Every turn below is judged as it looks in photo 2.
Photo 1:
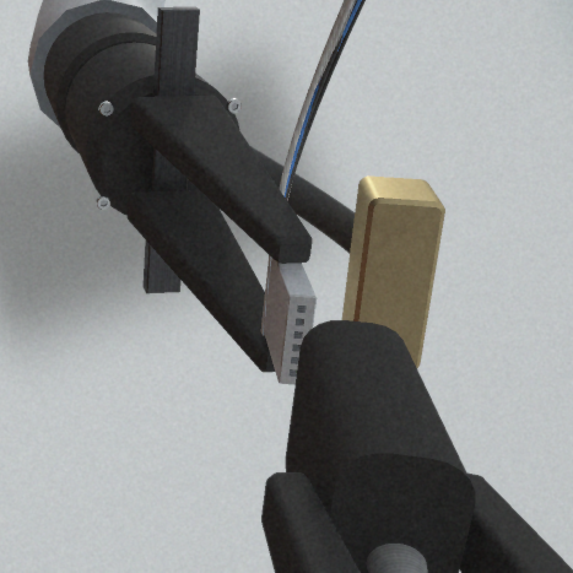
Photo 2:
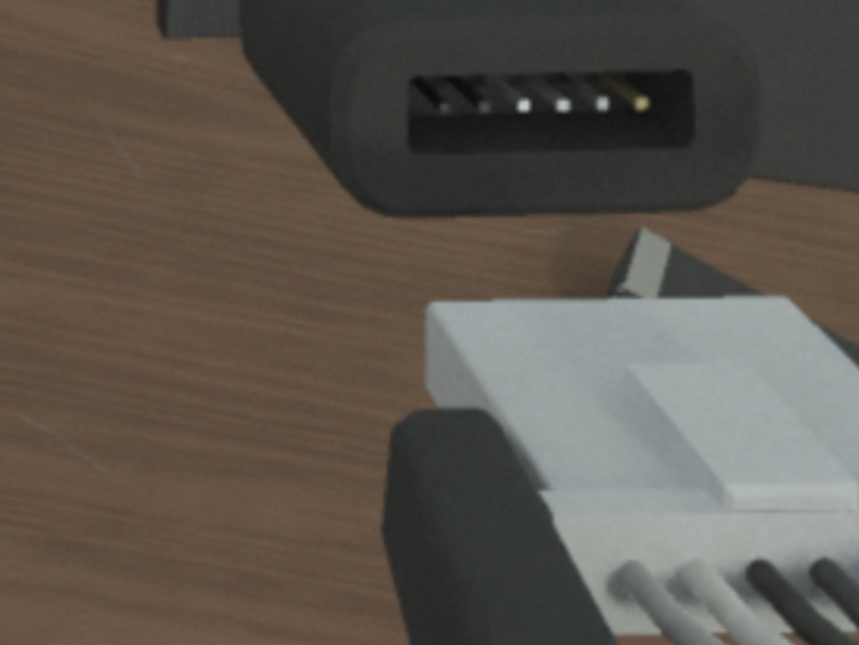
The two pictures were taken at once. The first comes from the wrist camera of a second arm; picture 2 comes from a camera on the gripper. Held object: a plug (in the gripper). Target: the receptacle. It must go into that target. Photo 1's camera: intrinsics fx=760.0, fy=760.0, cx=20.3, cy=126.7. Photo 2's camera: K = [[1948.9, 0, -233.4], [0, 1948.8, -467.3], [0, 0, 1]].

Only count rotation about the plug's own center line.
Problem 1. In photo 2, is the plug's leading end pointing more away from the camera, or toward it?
away

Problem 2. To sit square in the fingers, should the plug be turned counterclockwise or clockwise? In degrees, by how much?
0°
